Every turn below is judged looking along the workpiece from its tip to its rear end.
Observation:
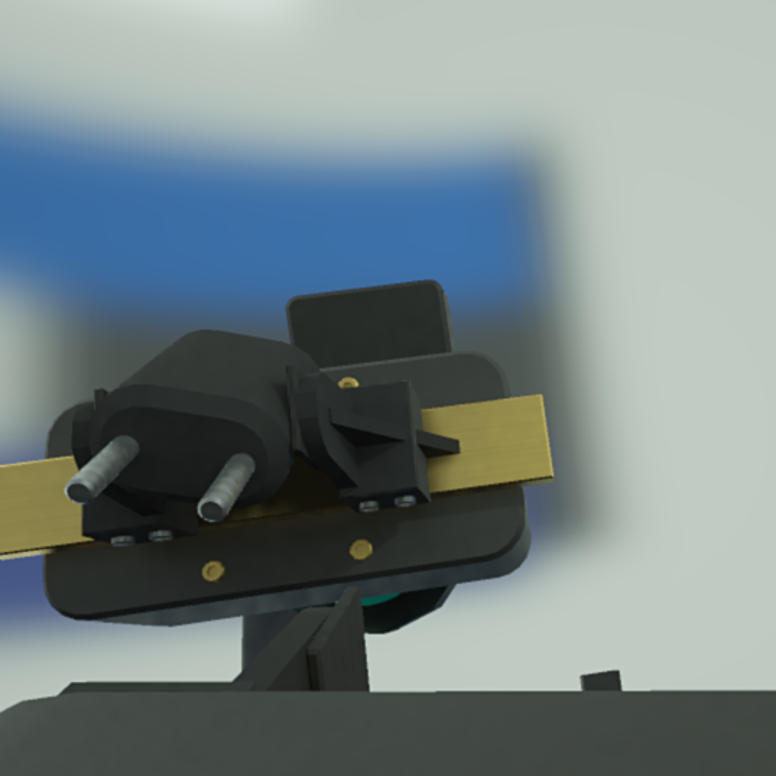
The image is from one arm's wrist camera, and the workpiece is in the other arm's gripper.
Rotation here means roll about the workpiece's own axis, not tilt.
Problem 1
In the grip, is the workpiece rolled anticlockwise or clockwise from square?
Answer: Clockwise

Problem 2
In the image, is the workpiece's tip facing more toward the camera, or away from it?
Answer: Toward
